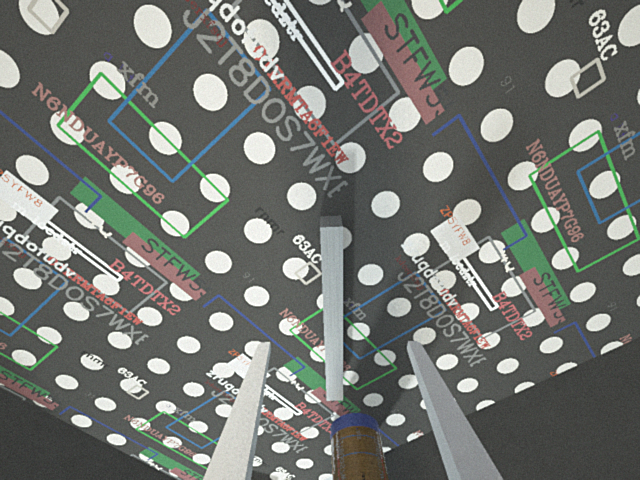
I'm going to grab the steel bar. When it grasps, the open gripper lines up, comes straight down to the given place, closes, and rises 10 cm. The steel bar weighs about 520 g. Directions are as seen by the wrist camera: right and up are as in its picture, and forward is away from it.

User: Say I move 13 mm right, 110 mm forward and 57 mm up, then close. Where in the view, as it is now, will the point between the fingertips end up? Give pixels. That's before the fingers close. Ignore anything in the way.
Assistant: (347, 224)

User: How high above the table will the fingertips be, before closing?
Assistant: 7 mm

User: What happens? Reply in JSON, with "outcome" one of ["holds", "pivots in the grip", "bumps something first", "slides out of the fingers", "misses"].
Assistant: {"outcome": "pivots in the grip"}

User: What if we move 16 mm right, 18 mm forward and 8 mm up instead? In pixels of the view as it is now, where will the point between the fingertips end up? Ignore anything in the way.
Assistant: (369, 316)

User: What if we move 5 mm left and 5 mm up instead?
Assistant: (326, 333)

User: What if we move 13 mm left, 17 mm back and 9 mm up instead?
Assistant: (306, 337)

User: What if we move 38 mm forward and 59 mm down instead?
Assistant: (334, 431)

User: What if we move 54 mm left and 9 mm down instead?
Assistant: (211, 366)

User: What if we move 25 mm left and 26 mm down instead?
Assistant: (279, 407)

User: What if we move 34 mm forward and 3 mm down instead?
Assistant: (335, 328)
